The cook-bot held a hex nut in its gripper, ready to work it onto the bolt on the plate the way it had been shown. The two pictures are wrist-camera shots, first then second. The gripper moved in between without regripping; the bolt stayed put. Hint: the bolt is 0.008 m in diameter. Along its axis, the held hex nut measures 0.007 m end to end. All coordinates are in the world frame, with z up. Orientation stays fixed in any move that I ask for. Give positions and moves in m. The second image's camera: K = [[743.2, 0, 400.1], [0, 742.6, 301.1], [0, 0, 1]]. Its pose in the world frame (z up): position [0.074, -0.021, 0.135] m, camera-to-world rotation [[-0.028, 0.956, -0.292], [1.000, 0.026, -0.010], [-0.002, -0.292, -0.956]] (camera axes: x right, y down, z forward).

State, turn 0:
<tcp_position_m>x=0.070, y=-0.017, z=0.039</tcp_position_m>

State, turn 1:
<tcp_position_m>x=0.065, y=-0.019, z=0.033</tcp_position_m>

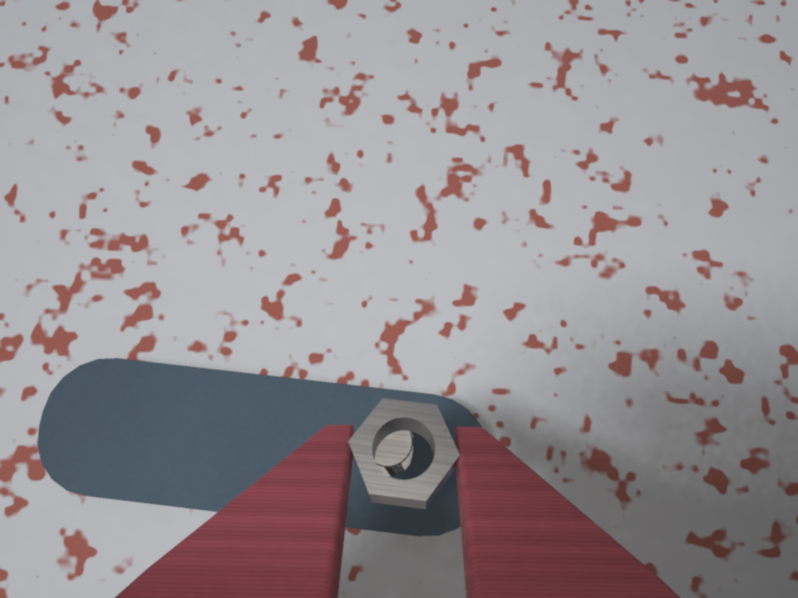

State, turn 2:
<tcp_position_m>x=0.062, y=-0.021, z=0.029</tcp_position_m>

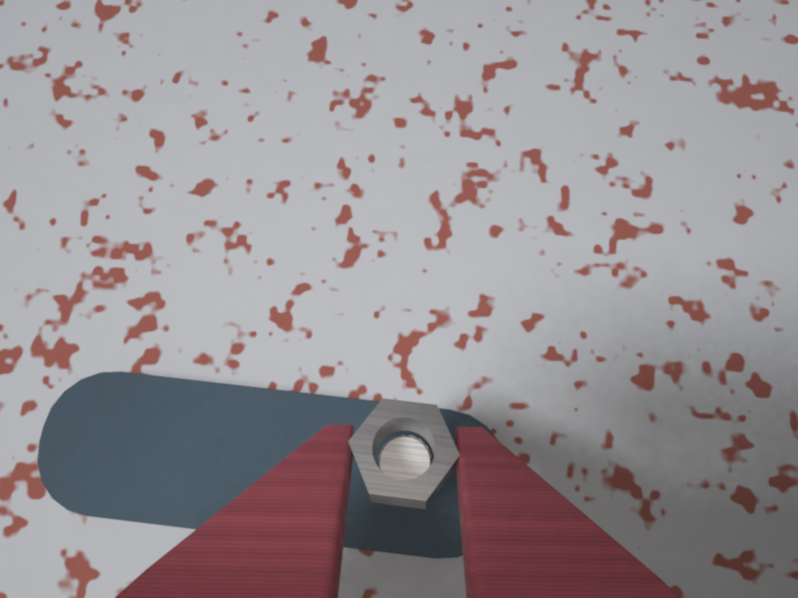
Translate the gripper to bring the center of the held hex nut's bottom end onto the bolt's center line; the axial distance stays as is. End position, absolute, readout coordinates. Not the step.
x=0.062, y=-0.021, z=0.029

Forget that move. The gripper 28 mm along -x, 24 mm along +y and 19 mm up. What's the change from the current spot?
x=-0.028, y=0.024, z=0.019
